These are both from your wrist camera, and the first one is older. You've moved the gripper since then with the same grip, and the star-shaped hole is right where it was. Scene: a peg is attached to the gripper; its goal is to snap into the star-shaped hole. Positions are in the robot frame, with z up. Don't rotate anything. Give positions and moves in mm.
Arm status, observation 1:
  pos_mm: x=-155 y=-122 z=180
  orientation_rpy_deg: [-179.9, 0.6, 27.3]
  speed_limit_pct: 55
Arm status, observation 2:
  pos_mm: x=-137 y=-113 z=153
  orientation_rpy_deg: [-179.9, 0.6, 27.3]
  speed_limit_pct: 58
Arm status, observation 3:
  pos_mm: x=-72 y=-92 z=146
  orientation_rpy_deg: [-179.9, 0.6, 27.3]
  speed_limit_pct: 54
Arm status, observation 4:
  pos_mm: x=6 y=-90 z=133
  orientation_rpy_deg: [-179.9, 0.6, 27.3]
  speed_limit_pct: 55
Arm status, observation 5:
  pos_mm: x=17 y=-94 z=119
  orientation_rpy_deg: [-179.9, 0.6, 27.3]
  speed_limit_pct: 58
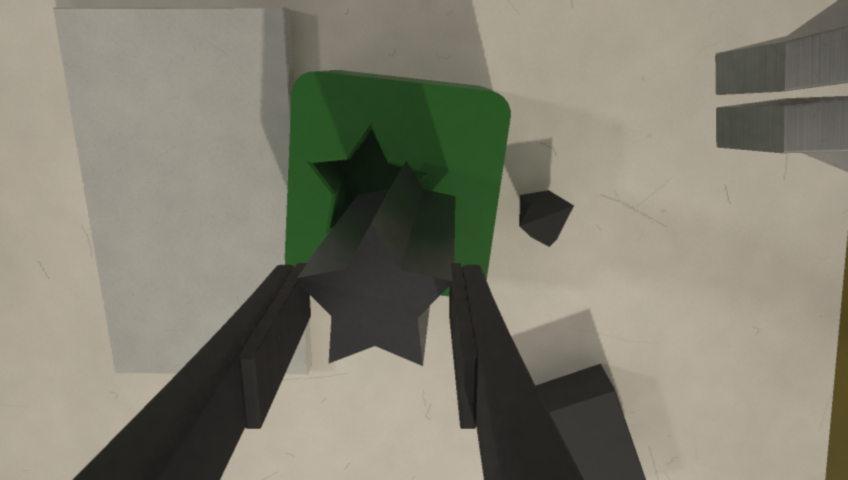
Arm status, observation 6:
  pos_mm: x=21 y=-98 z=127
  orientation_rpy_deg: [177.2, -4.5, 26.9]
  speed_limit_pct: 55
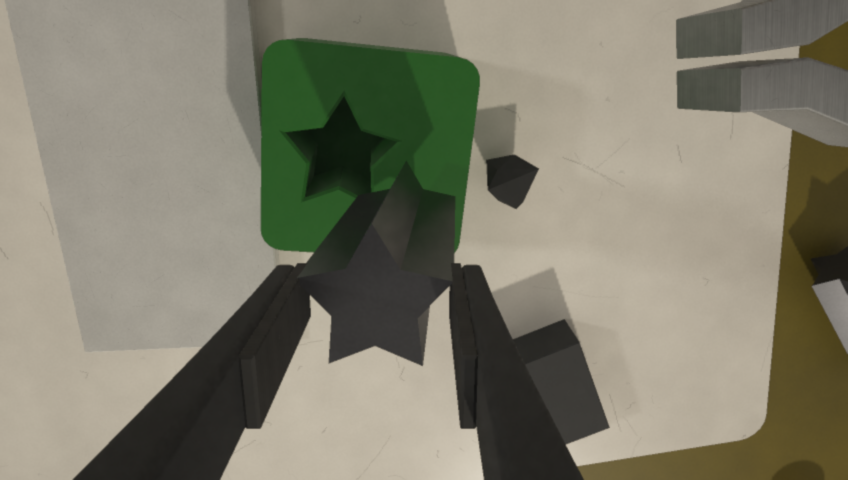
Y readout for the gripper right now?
-98 mm
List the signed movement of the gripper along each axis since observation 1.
x=176 y=24 z=-53
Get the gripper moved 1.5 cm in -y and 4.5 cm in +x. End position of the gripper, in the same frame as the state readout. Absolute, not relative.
x=66 y=-113 z=127
